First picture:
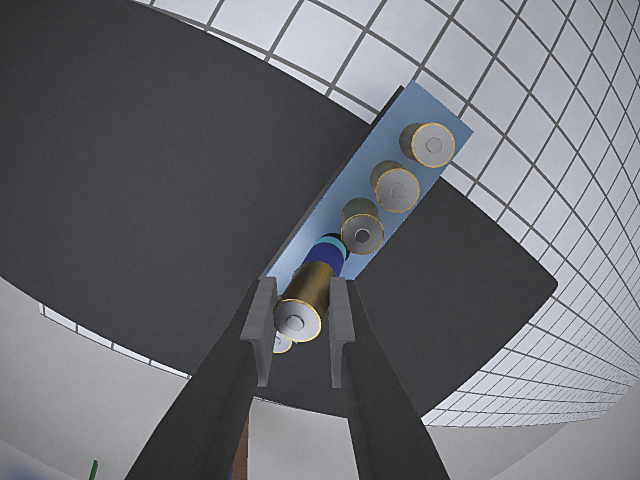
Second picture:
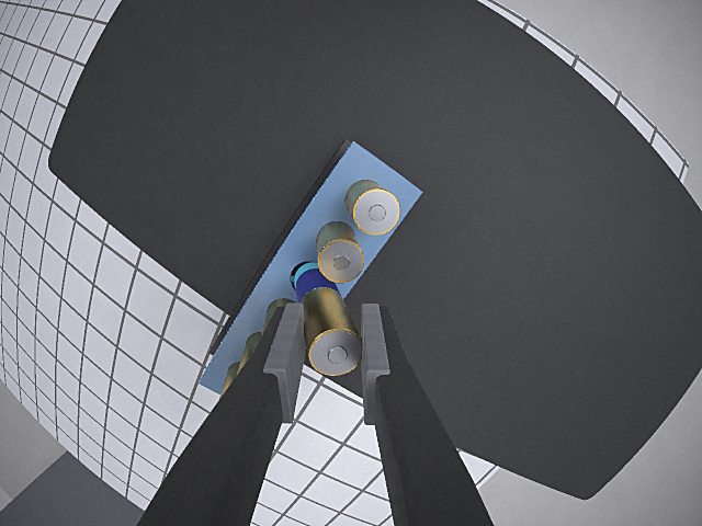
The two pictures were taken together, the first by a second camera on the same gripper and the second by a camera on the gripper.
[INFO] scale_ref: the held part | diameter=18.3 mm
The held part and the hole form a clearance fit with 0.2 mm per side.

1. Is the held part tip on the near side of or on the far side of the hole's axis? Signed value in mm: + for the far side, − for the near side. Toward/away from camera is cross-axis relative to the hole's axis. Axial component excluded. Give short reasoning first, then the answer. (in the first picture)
The first picture: tip at [329, 251], hole at [333, 249]
The second picture: tip at [312, 279], hole at [309, 279]
Let g be the gap along the axis, d the offset away from the first picture's camera, and s the offset to the right in the first picture
s ≈ -1.8 mm
In the first picture it looks 1.6 mm out along the axis: 0.37 g + 0.93 d + 0.01 s = 1.6
In the second picture it looks 0.1 mm out along the axis: 0.38 g - 0.92 d - 0.06 s = 0.1
Solving: g = 2.1 mm, d = 0.9 mm
Final answer: +0.9
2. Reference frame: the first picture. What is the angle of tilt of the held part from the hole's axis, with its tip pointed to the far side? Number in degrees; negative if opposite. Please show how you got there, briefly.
Tip at [329, 251]
50 mm back along its center line: [306, 300]
If it were straight, that would be at [320, 300]
The difference has a component of 2.2 px to the far side
At about 2.19 px/mm, that's 2.2 / 2.19 = 1.0 mm
Its rear end leans asin(1.0 / 50) = 1° that way, so its tip points to the near side
Final answer: -1
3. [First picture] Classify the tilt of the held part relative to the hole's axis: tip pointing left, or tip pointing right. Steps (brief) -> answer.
Tip at [329, 251]
50 mm back along its center line: [306, 300]
If it were straight, that would be at [320, 300]
The difference has a component of 14.5 px left
At about 2.59 px/mm, that's 14.5 / 2.59 = 5.6 mm
Its rear end leans asin(5.6 / 50) = 6° that way, so its tip points right
Final answer: right
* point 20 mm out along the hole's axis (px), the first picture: [330, 265]
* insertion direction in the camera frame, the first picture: [0.10, -0.34, 0.93]
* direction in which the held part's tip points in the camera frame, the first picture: [0.21, -0.34, 0.92]
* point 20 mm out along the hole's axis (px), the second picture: [308, 296]
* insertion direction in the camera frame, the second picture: [-0.10, -0.33, 0.94]
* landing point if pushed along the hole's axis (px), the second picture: [312, 277]
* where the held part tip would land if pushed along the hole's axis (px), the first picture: [329, 250]
